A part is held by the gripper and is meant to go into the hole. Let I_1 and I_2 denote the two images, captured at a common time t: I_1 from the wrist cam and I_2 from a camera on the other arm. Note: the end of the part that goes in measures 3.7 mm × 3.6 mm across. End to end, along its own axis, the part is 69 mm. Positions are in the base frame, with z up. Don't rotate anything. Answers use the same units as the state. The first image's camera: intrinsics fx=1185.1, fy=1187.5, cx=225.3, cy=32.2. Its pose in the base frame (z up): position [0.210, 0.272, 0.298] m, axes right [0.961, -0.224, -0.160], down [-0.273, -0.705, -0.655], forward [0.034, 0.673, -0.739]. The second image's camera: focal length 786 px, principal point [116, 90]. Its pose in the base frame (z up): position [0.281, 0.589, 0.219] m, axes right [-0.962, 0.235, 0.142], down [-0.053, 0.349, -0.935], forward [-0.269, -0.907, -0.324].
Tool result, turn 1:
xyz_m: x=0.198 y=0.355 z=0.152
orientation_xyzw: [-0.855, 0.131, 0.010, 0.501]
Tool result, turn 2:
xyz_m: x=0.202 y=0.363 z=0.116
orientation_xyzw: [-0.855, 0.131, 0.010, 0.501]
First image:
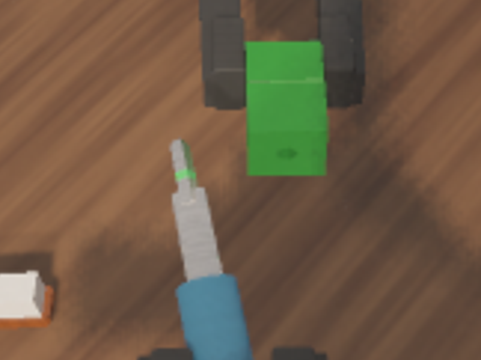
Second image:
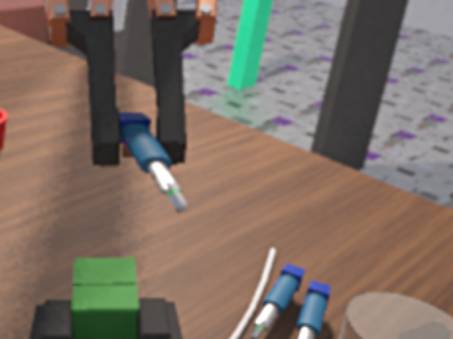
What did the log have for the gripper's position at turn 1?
x=0.198 y=0.355 z=0.152

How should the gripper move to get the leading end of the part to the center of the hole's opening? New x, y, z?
x=0.222 y=0.368 z=0.096

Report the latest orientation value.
[-0.855, 0.131, 0.010, 0.501]
